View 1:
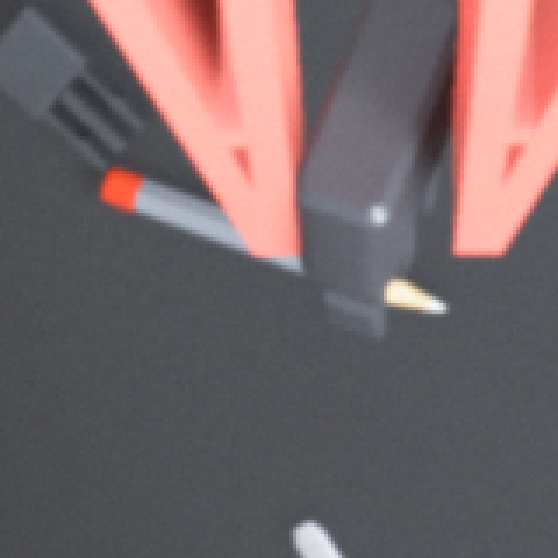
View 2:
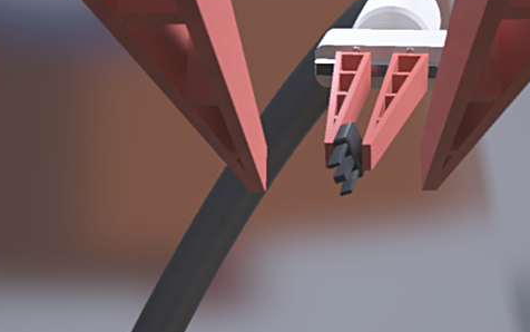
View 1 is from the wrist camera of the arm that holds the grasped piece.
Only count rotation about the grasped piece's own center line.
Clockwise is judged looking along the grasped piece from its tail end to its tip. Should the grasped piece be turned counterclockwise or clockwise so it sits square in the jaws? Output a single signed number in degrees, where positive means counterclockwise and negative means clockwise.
+21
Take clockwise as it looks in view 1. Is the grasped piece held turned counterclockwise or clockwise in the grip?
Clockwise
